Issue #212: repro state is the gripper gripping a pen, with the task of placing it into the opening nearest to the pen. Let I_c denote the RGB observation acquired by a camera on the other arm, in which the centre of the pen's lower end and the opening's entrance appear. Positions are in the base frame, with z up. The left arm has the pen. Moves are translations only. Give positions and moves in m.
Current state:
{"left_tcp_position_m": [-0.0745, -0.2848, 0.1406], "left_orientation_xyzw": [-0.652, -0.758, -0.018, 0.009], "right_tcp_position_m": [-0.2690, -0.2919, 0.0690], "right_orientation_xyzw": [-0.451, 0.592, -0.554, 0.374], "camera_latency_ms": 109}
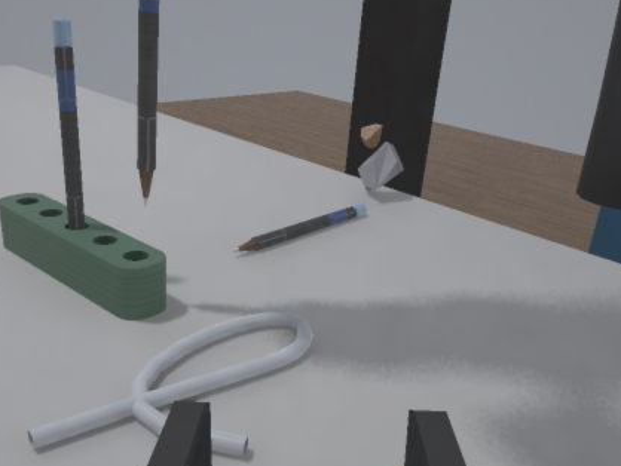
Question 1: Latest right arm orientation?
[-0.451, 0.592, -0.554, 0.374]
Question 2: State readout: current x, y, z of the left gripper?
[-0.0745, -0.2848, 0.1406]
